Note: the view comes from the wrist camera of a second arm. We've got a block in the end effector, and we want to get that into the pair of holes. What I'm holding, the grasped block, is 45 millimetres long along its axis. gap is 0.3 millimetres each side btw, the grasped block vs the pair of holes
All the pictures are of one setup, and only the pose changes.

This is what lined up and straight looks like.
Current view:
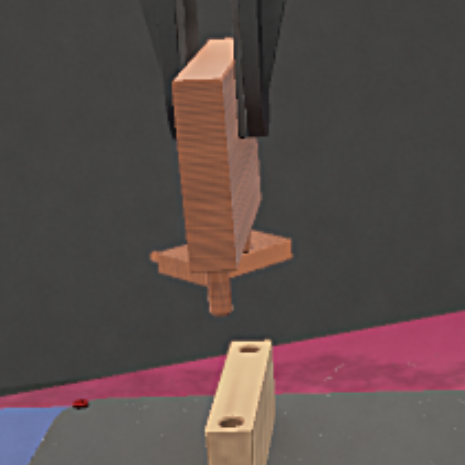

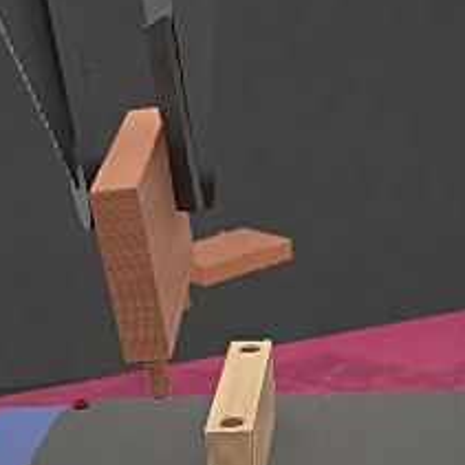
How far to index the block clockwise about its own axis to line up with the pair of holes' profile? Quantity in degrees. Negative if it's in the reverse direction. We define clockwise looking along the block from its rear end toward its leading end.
2
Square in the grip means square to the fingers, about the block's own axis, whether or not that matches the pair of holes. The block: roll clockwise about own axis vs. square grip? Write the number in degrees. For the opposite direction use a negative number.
22
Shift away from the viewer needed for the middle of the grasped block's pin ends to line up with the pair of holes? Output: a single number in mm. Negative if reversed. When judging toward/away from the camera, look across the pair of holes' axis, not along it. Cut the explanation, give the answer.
-2
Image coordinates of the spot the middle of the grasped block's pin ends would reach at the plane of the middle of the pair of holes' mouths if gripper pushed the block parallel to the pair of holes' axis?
(176, 383)
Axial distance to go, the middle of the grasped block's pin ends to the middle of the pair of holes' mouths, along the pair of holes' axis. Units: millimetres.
8 mm

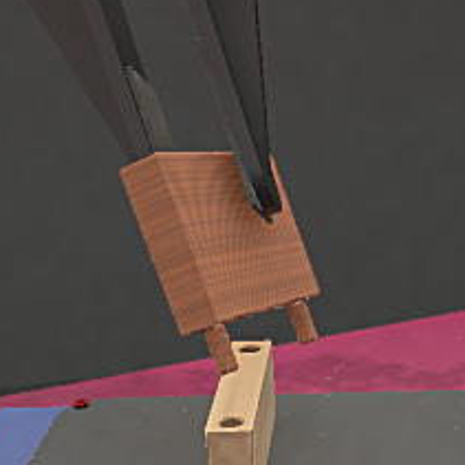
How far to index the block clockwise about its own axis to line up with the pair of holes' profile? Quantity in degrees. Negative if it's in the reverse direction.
-17
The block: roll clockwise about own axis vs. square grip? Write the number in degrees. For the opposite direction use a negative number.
17
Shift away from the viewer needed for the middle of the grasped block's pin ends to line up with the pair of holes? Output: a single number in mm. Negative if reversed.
-1
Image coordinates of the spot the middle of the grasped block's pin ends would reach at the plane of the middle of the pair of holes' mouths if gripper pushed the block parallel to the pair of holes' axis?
(273, 378)
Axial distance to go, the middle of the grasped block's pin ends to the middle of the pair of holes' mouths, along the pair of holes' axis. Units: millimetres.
5 mm

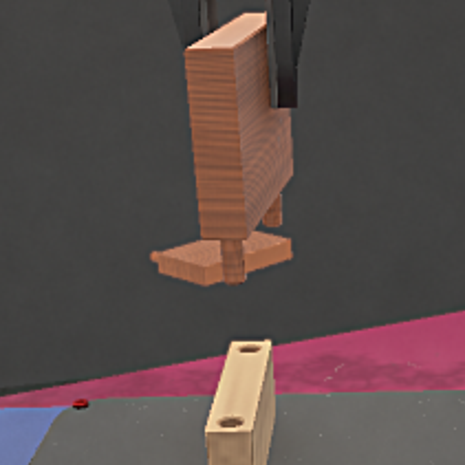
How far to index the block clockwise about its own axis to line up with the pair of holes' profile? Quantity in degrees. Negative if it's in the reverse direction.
-6
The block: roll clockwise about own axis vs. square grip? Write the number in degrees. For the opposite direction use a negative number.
7
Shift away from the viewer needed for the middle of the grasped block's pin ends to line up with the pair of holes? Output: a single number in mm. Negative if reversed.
-5
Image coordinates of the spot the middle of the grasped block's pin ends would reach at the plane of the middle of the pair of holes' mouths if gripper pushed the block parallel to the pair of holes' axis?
(263, 372)
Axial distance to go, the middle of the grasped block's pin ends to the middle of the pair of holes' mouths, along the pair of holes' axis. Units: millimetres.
28 mm

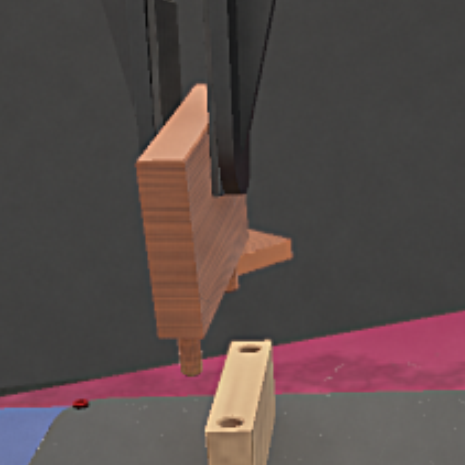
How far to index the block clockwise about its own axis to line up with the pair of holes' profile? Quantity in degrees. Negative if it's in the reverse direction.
-4
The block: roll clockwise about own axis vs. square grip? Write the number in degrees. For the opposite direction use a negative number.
0
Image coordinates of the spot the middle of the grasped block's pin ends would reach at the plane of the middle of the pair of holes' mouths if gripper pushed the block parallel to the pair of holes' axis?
(217, 383)
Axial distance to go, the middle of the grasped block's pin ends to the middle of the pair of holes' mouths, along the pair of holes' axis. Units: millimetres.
13 mm

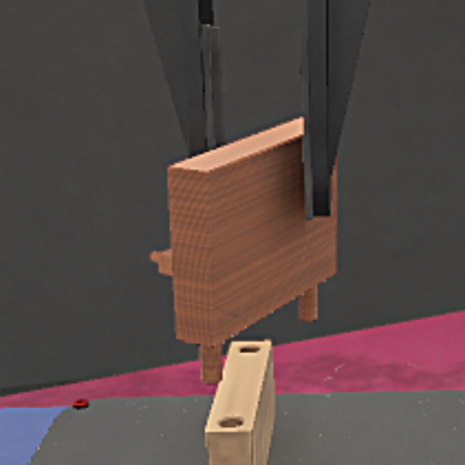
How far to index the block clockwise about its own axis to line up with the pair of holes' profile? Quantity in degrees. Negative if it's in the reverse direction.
-25
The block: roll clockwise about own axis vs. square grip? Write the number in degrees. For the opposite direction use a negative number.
25
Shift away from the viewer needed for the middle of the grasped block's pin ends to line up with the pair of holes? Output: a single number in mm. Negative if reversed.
-3
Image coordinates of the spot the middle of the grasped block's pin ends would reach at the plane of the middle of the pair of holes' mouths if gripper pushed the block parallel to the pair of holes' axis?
(264, 376)
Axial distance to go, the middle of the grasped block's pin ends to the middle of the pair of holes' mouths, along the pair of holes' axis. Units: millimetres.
6 mm

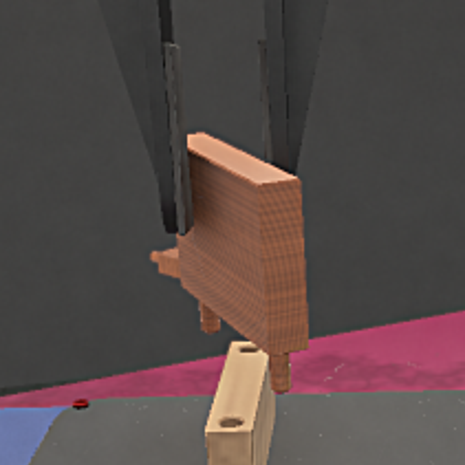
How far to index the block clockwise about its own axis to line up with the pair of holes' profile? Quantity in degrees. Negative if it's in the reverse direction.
27
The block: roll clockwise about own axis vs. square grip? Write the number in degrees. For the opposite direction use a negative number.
-24
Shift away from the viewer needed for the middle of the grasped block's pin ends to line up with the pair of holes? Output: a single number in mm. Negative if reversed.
-7
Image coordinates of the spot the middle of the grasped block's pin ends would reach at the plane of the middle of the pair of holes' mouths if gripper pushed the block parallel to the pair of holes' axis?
(245, 371)
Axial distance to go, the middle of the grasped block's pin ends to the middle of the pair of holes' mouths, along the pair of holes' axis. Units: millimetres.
3 mm

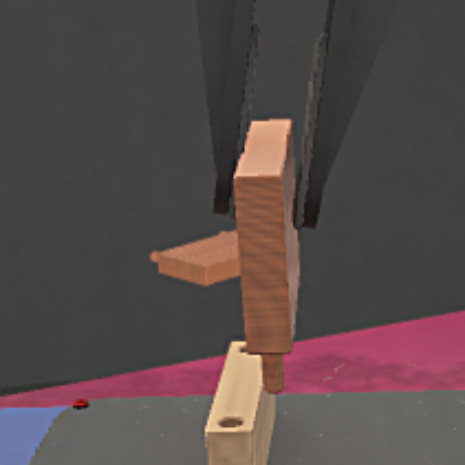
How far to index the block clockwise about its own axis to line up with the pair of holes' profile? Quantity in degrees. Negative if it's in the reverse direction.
2
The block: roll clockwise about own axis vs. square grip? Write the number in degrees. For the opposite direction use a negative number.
3
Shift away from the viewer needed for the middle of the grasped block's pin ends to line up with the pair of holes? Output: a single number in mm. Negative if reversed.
-1
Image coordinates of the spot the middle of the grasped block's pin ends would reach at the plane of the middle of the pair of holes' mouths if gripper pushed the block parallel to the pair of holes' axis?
(280, 378)
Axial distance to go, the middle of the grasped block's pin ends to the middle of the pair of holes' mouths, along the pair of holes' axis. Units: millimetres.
6 mm
